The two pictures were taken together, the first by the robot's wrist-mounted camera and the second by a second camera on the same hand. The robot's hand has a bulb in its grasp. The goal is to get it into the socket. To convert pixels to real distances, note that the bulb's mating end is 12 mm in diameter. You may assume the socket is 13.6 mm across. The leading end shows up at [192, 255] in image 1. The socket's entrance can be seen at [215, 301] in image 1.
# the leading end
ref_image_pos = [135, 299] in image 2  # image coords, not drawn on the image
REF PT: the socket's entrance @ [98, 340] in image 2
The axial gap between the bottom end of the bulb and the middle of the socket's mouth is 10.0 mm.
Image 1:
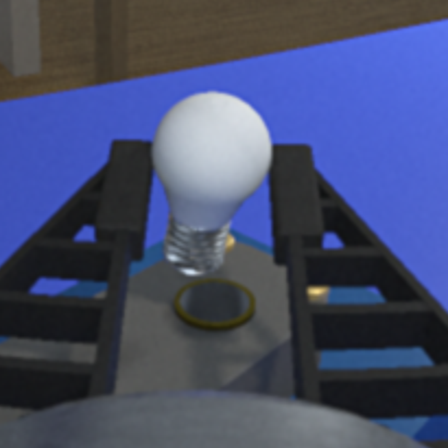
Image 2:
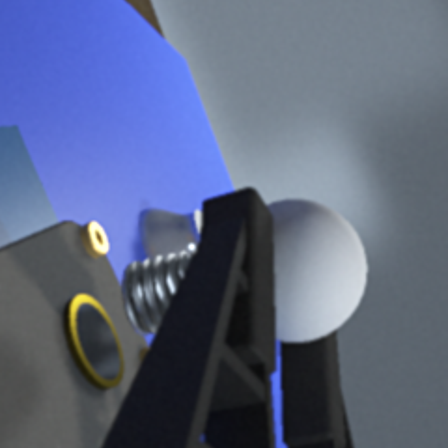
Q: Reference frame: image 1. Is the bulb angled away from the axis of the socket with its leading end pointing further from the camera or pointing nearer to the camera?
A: further
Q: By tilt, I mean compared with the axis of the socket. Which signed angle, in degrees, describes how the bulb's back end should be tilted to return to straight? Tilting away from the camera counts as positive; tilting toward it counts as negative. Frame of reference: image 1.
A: +9°
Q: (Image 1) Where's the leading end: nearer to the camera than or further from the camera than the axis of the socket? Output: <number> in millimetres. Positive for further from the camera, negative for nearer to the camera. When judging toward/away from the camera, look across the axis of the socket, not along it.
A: 1
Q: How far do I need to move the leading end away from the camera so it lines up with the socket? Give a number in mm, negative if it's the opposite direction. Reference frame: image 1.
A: -1
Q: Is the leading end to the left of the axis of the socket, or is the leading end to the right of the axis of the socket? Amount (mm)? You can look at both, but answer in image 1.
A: left, 5 mm
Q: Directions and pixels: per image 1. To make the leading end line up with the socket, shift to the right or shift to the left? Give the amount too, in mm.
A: right, 5 mm
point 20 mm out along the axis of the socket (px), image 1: [217, 216]
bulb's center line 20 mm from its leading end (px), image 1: [207, 175]
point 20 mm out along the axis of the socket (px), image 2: [207, 298]
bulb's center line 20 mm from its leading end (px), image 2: [260, 276]
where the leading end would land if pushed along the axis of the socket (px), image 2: [82, 320]
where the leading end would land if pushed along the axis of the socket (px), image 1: [191, 296]
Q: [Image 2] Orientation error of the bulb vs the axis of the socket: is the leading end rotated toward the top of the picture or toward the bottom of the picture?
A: up
